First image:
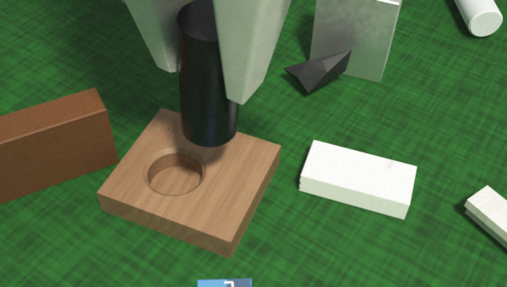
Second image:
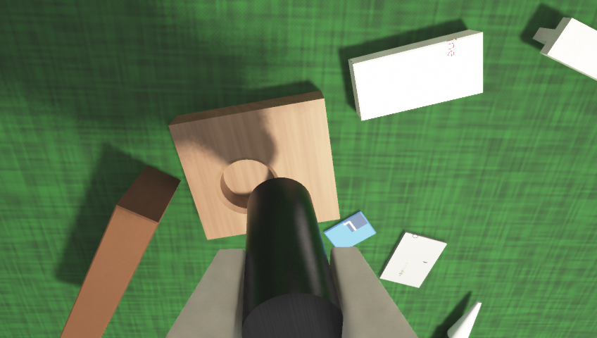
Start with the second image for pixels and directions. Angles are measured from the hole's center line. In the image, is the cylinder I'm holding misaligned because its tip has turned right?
No

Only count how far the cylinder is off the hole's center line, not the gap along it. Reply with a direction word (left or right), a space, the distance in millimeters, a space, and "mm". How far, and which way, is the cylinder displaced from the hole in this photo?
right 13.1 mm

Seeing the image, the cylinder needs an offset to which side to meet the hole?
The left

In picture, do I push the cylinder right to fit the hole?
No

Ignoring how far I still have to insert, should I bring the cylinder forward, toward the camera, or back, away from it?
I should bring it back.
